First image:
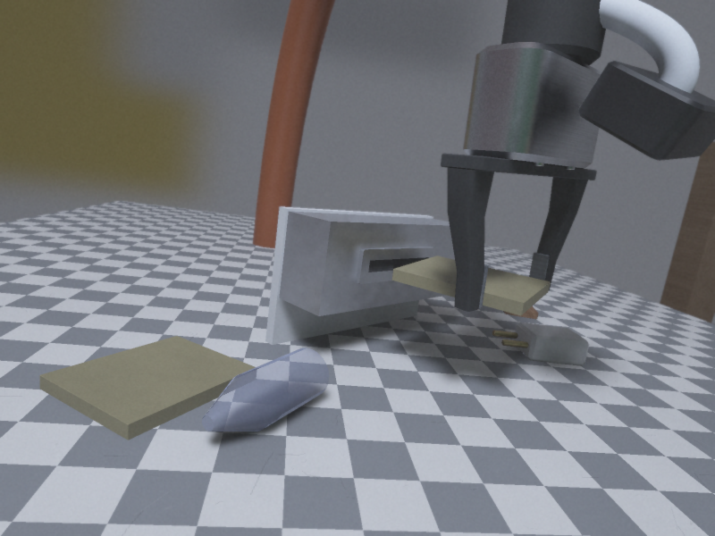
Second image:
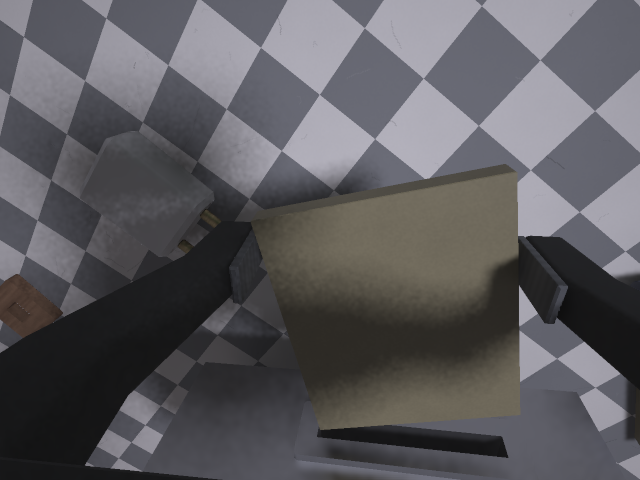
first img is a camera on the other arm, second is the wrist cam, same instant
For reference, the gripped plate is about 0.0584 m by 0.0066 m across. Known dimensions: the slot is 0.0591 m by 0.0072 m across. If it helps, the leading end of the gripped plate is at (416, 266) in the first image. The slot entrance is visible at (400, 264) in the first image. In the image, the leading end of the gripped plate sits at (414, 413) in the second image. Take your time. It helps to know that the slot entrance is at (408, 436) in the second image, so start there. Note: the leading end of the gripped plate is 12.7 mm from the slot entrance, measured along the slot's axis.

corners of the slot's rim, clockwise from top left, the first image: (370, 260), (428, 257), (427, 267), (368, 272)
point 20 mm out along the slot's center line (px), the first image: (426, 271)
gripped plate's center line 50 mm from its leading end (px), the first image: (496, 287)
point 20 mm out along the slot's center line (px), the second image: (412, 392)
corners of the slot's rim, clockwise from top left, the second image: (320, 418), (502, 436), (508, 458), (316, 437)
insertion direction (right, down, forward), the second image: [0.05, 0.89, 0.45]
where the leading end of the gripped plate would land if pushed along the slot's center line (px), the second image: (411, 441)
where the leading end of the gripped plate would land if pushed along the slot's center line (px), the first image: (400, 262)
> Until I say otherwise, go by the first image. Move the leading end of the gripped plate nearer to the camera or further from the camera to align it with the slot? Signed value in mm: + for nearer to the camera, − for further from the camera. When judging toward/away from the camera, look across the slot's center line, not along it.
-1.2
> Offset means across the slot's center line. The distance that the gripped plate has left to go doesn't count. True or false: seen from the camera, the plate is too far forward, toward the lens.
True
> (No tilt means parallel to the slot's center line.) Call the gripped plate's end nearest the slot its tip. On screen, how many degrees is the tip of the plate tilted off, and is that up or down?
2°, down
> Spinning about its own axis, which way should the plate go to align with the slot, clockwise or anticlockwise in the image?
It should go clockwise.
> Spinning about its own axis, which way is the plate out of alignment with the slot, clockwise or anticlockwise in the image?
It's out anticlockwise.
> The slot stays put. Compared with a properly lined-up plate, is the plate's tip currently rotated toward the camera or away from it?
The tip is rotated 10° toward the camera.
